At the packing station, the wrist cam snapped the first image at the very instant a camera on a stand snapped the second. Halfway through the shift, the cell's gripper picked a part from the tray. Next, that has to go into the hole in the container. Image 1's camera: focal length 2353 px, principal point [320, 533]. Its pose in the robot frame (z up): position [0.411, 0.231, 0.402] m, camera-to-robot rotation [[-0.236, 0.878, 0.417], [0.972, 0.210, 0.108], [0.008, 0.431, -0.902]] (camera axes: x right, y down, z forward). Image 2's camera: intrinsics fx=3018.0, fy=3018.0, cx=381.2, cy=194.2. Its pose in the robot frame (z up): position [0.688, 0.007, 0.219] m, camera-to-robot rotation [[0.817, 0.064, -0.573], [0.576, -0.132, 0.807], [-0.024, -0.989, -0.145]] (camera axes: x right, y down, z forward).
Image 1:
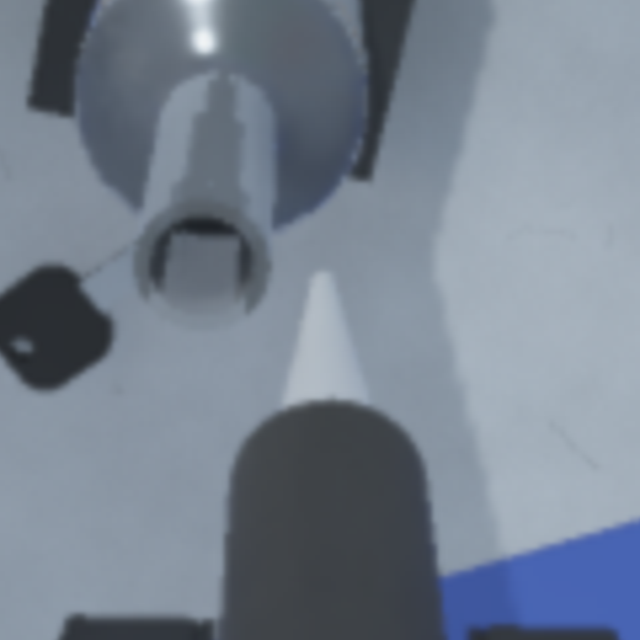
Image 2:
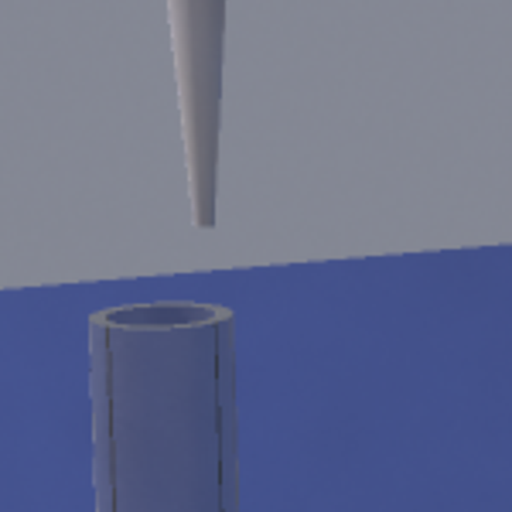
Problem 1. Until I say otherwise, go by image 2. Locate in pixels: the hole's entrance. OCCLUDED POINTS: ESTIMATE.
[160, 315]
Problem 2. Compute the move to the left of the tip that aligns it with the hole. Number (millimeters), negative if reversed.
4.8
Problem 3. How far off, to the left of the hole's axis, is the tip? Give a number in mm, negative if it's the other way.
-4.8
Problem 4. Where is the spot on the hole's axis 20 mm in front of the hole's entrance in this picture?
[154, 120]
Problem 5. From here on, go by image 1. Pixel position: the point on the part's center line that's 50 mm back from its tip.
[328, 478]
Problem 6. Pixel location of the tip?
[323, 280]
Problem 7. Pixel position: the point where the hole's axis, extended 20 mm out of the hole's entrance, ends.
[194, 332]
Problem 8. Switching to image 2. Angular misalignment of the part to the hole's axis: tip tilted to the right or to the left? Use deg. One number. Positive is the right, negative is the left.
0
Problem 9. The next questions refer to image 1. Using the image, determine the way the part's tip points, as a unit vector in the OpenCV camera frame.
[-0.01, -0.43, 0.90]
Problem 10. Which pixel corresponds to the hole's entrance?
[202, 266]
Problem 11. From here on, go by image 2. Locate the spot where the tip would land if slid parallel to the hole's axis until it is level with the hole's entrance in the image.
[206, 293]
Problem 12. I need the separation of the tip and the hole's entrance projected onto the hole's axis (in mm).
7.2 mm
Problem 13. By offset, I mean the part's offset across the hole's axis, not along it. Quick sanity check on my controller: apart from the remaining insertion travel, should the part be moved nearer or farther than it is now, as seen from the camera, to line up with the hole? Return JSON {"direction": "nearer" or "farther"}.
{"direction": "nearer"}
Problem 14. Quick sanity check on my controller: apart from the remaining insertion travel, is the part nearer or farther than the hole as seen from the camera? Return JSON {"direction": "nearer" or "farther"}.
{"direction": "farther"}
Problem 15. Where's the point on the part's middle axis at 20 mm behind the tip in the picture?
[197, 37]
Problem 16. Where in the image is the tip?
[204, 226]
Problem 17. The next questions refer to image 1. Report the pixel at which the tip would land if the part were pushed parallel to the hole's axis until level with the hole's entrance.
[322, 258]
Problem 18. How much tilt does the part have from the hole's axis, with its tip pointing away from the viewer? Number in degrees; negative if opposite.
0
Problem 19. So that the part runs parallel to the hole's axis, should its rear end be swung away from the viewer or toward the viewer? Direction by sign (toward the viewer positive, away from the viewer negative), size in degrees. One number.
0
